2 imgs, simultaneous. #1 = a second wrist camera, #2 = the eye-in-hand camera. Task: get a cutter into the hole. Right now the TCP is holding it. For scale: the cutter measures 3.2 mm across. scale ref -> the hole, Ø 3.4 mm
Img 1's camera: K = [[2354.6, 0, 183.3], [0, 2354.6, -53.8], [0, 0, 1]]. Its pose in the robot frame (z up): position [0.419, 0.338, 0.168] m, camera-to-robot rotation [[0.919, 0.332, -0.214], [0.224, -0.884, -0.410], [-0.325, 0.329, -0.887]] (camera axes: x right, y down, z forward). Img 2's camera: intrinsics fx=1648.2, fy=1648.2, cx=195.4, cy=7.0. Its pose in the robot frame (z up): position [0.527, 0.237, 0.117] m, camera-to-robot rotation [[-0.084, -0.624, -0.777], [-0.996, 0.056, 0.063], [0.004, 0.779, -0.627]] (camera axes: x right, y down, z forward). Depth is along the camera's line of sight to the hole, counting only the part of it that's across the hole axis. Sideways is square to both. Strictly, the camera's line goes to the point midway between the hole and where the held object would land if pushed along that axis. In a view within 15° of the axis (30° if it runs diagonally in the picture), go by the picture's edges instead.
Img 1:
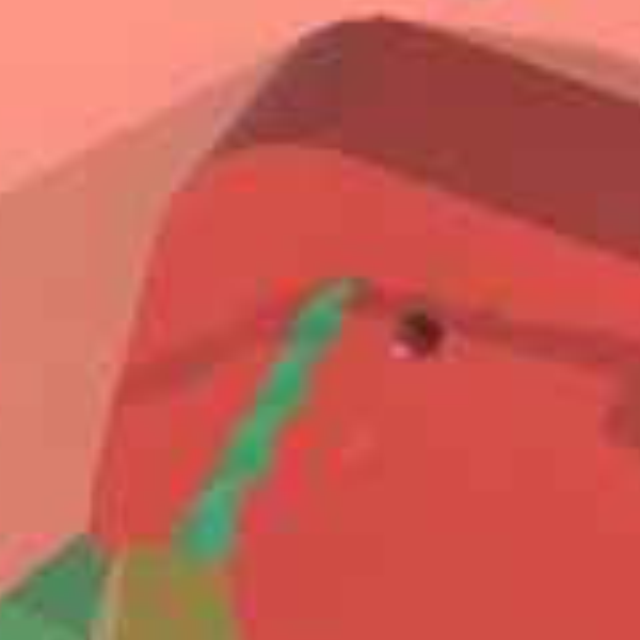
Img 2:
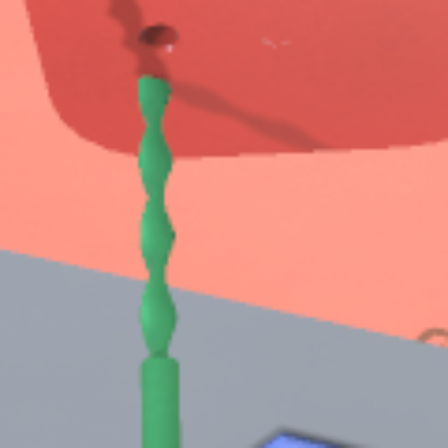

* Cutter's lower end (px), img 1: (338, 294)
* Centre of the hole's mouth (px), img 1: (417, 336)
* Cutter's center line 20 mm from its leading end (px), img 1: (253, 448)
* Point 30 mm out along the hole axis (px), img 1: (297, 578)
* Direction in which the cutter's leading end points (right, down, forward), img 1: [0.32, -0.36, 0.88]
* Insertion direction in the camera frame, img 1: [0.33, -0.33, 0.89]
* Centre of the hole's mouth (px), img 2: (160, 38)
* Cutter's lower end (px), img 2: (154, 82)
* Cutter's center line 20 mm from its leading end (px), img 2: (157, 267)
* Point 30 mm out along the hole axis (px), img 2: (156, 333)
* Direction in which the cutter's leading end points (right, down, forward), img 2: [-0.03, -0.77, 0.63]
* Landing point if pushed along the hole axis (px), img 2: (154, 78)
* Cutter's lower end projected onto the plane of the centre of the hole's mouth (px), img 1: (340, 291)
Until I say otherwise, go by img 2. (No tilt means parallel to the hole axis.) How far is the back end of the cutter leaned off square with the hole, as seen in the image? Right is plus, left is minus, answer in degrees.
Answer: 2°
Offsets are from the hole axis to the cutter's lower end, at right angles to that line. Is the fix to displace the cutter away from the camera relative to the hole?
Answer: No
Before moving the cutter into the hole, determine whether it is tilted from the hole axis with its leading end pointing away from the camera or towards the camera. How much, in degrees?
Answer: 1 deg away
